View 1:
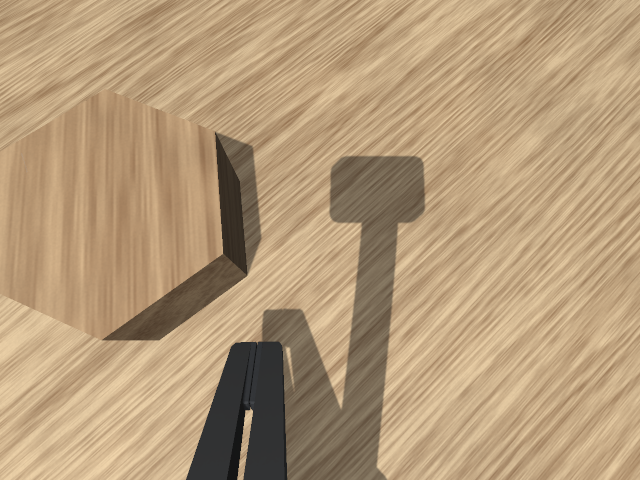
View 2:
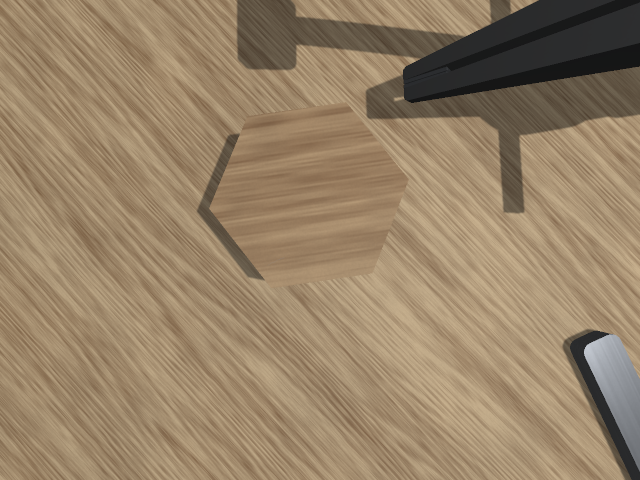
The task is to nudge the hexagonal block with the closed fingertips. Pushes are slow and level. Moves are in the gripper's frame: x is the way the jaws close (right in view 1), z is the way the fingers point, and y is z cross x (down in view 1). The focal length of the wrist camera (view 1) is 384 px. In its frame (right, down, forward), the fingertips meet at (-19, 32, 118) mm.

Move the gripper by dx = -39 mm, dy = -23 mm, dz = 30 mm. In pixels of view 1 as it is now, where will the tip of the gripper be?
(141, 230)

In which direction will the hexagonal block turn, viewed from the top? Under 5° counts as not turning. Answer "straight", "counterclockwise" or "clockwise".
straight
